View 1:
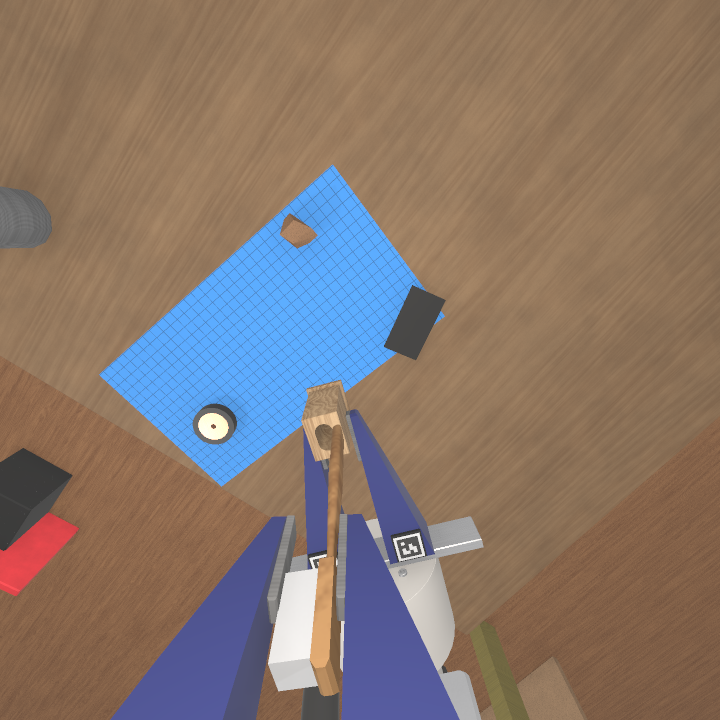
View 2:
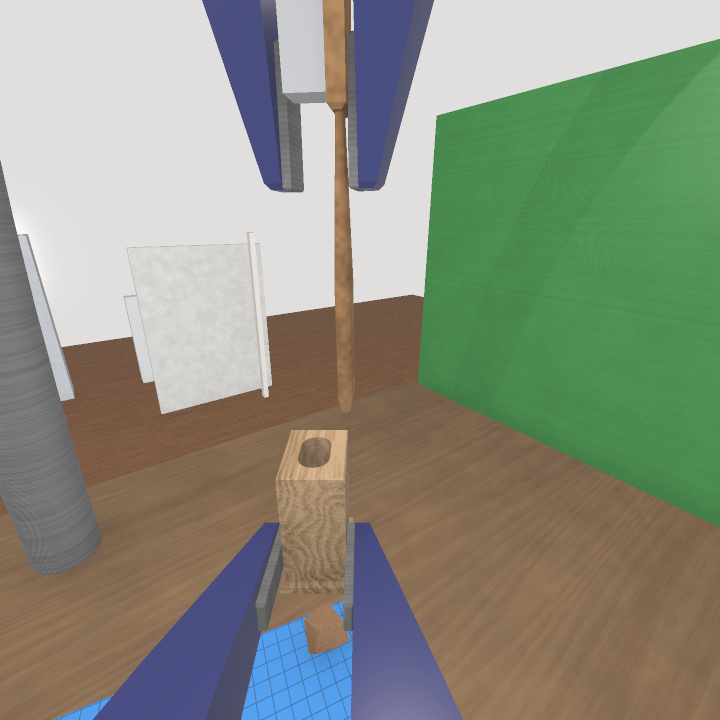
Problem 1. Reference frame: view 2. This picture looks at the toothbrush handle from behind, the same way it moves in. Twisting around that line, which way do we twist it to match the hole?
Counterclockwise.

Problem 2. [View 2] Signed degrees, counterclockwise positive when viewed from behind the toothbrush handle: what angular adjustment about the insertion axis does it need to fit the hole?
+5

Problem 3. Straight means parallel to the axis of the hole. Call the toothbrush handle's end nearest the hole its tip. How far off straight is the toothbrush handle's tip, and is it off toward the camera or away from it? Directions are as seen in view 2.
2°, away from the camera

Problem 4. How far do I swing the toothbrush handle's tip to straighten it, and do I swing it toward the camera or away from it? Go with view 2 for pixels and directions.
2°, toward the camera

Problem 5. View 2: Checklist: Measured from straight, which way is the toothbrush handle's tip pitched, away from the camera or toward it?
The tip is pitched 2° away from the camera.

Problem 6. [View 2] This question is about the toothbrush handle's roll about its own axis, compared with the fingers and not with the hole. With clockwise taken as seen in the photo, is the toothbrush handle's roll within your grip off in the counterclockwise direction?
Yes

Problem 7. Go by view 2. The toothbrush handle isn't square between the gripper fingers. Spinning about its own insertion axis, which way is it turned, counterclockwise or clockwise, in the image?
counterclockwise

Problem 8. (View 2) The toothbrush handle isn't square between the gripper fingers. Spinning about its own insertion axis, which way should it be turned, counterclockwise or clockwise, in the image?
clockwise

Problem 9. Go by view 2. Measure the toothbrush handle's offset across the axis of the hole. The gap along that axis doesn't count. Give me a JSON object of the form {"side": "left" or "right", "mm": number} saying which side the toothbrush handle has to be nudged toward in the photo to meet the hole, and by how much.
{"side": "left", "mm": 9.5}

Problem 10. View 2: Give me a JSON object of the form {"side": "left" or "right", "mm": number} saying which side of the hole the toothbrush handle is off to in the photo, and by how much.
{"side": "right", "mm": 9.5}

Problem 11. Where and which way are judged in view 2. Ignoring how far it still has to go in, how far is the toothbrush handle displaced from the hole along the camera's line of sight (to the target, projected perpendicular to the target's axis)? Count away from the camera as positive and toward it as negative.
+6.5 mm

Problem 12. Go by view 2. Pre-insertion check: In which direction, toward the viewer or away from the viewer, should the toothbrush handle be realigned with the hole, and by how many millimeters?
Toward the viewer, 6.5 mm
